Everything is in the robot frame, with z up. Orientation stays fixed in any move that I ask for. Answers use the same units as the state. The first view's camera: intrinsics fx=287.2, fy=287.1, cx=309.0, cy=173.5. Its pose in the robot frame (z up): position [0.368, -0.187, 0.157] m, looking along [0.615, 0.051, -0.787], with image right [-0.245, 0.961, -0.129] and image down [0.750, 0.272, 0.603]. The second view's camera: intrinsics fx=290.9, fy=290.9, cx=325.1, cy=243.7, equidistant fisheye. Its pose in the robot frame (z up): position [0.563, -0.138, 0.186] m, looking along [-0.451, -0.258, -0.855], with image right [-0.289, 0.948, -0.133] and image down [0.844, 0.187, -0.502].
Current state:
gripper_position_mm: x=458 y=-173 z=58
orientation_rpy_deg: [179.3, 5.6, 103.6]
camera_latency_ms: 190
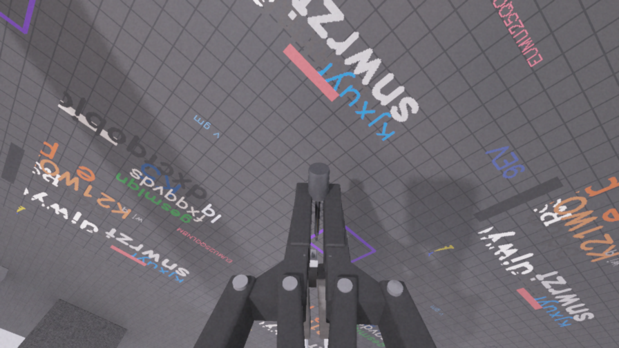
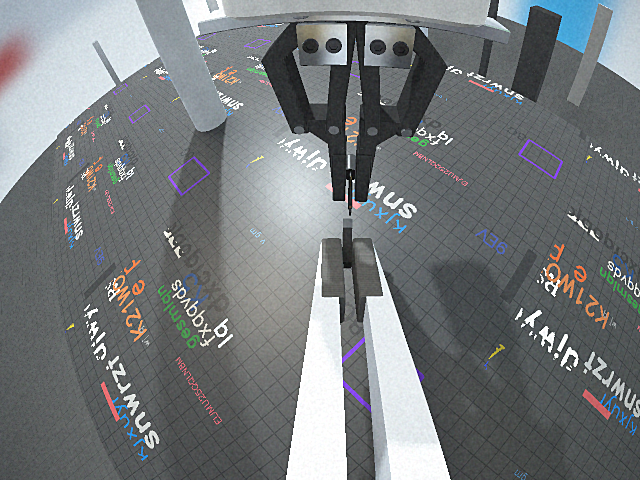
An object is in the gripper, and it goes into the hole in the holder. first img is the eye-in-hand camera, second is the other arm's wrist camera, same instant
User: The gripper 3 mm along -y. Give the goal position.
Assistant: x=458 y=-176 z=58

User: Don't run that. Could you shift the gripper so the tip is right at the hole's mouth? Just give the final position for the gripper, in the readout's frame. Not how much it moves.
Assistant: x=466 y=-172 z=62
